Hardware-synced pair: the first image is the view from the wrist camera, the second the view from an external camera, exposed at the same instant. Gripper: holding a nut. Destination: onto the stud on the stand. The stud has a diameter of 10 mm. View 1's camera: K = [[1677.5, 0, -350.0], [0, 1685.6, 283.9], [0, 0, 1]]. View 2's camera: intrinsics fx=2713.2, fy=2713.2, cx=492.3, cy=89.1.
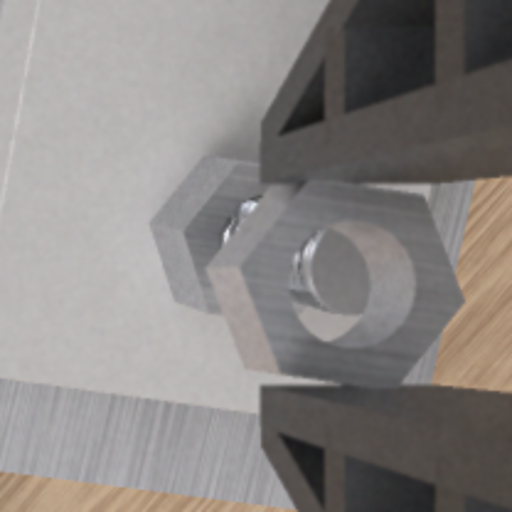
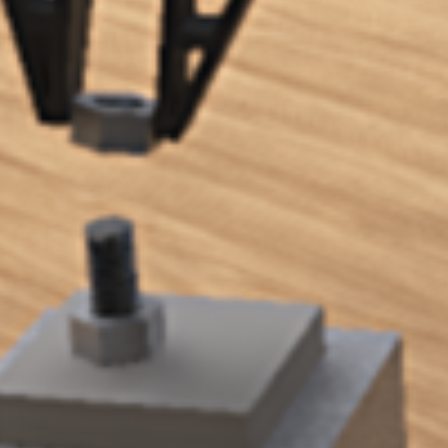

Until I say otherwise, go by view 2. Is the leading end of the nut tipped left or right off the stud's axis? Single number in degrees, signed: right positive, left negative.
-10
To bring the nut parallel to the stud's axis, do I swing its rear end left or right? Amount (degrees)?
left, 10 degrees
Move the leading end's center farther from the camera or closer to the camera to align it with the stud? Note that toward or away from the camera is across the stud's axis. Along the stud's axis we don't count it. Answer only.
closer
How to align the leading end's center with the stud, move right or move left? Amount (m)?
left, 0.003 m
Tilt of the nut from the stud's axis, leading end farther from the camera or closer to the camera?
closer
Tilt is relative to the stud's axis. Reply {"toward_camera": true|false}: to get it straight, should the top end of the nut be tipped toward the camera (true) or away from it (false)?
{"toward_camera": true}
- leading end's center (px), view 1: x=310, y=284
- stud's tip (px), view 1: x=356, y=265
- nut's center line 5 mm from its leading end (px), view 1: x=334, y=284
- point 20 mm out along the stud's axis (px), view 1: x=489, y=296
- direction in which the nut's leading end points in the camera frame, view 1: [0.00, 0.00, 1.00]
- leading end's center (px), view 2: x=115, y=144
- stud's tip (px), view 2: x=108, y=225
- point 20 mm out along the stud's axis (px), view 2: x=99, y=126
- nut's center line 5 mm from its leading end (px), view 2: x=118, y=119
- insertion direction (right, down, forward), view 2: [0.03, 0.94, 0.34]
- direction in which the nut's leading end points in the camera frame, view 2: [-0.12, 0.97, 0.22]
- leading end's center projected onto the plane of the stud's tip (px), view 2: x=120, y=202
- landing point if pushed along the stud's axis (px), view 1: x=243, y=266
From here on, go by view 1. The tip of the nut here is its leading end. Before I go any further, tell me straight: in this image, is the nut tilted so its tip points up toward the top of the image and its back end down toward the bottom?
No
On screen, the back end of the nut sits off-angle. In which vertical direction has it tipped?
Up
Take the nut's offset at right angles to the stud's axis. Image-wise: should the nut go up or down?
Up
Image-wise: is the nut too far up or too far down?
Too far down
